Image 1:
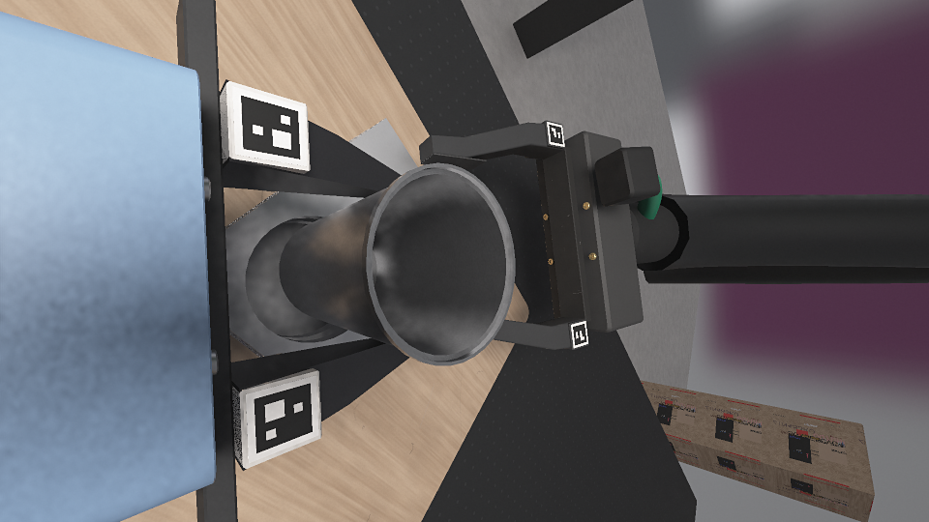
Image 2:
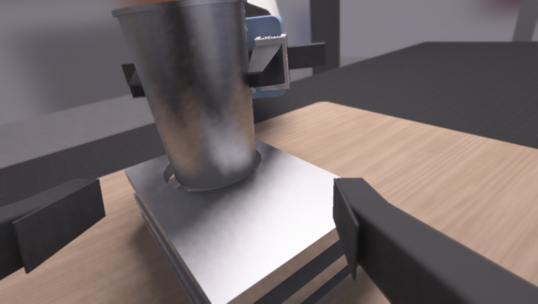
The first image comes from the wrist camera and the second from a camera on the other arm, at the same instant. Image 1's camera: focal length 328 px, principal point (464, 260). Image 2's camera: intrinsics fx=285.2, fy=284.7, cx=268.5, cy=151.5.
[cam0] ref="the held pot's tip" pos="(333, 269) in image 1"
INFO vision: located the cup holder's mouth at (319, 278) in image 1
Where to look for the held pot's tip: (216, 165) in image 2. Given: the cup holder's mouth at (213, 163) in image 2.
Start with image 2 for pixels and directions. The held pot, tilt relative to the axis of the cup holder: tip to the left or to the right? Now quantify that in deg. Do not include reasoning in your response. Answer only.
0 degrees

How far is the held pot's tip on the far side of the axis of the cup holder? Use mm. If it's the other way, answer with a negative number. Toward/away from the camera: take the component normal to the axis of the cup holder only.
-6.9

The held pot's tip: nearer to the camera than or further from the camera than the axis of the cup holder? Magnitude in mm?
nearer, 6.9 mm

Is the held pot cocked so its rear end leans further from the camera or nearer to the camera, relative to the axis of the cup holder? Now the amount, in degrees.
0 degrees
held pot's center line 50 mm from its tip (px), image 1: (397, 266)
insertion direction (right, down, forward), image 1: [-0.71, 0.04, 0.70]
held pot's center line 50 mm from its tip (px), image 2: (196, 73)
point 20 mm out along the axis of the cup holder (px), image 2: (206, 131)
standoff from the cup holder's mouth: 1.6 mm
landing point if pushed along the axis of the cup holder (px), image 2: (217, 168)
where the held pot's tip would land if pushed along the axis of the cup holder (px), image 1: (332, 269)
